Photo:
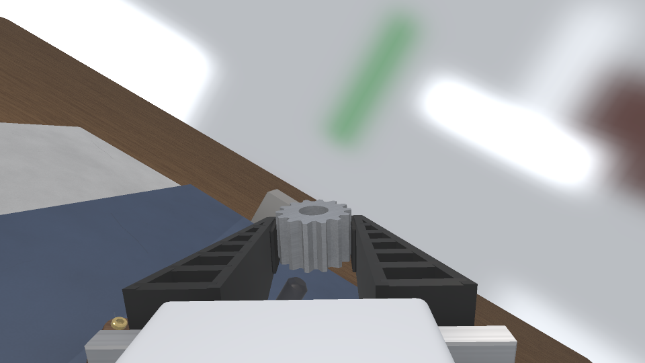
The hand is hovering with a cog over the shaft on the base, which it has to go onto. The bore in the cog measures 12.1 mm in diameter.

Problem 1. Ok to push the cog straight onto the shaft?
No. Tilt the cog's top 30° to the right and 13° further from the camera, pivoting on its leading end. Shift the cog 1.2 mm nearer to the camera. Then slide it straight on.
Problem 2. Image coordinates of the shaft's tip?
[300, 281]
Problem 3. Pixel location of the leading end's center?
[315, 254]
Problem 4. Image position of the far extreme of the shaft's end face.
[301, 278]
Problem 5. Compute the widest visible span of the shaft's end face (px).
14
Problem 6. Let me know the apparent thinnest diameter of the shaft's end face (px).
5
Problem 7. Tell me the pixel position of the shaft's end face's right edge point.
[305, 284]
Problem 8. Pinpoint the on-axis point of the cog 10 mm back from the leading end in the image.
[314, 232]
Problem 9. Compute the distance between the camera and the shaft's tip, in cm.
15.3 cm
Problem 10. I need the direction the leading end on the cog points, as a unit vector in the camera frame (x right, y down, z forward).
[0.03, 0.97, 0.24]
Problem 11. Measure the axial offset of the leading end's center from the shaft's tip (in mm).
12.7
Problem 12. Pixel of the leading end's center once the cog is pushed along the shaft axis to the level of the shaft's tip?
[300, 279]
